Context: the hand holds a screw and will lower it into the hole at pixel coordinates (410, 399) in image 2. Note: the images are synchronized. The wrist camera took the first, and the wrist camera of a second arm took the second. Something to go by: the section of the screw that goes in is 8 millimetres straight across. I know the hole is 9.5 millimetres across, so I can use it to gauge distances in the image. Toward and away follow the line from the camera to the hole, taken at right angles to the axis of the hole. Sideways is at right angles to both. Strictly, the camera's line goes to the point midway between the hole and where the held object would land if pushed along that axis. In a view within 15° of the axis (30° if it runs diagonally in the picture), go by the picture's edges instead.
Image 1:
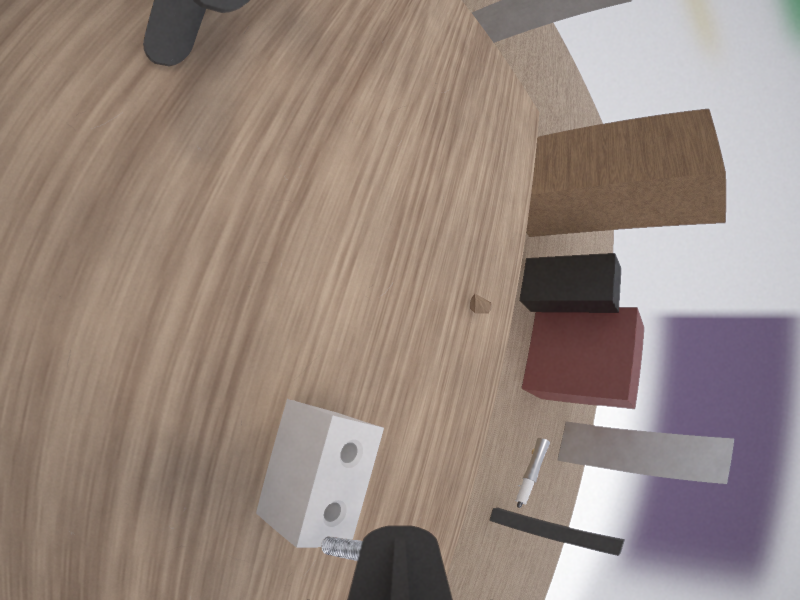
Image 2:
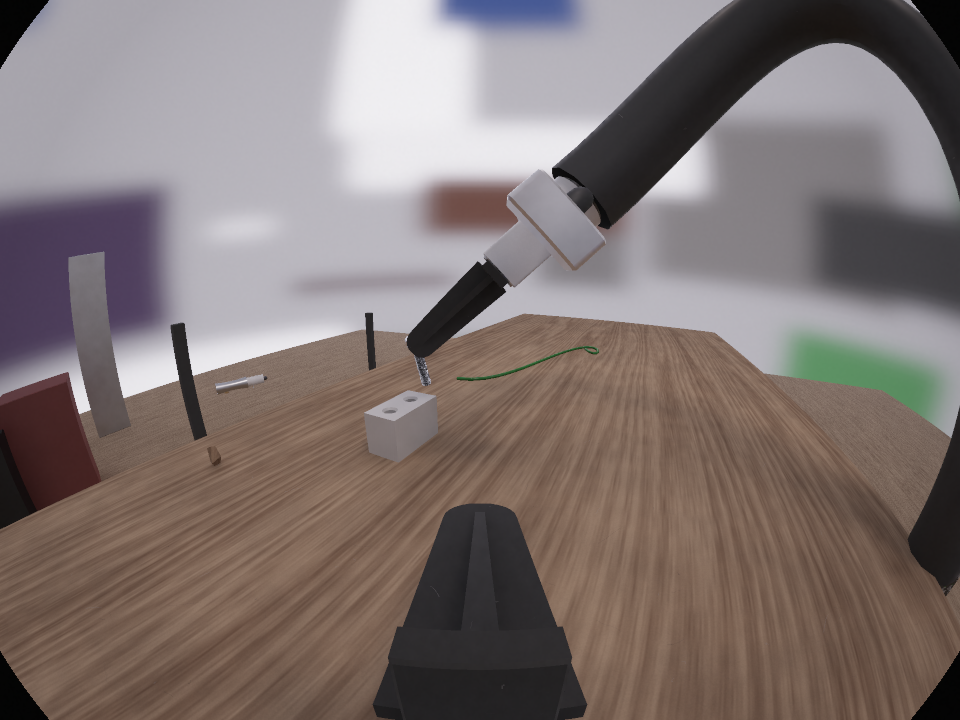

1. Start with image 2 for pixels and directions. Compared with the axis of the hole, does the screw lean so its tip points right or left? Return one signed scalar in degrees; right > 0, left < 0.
11.4
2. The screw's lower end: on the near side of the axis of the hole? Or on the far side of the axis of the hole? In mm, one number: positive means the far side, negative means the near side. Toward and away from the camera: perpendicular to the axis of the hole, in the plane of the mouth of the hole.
1
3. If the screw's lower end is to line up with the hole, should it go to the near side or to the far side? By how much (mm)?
Near side, 1 mm
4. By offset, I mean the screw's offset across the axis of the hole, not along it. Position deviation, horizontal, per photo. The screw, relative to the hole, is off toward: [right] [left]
Right
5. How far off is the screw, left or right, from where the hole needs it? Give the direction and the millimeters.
14 mm right
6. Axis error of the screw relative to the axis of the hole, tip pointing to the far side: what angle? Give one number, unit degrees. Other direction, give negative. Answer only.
14.6
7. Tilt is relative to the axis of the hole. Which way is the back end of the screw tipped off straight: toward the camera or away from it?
The back end is tipped toward the camera.
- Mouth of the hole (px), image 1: (335, 513)
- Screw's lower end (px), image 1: (328, 545)
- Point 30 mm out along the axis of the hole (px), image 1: (384, 542)
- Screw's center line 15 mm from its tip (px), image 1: (356, 550)
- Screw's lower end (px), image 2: (426, 383)
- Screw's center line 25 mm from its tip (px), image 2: (419, 358)
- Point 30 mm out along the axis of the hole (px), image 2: (408, 364)
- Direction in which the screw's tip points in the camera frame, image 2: [0.15, 0.84, 0.51]
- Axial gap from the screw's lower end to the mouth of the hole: 13 mm
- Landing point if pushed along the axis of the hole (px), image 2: (427, 397)
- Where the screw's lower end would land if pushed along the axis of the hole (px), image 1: (309, 532)
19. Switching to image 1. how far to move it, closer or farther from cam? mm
farther, 6 mm
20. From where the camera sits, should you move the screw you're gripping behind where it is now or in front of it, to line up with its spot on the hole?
Behind
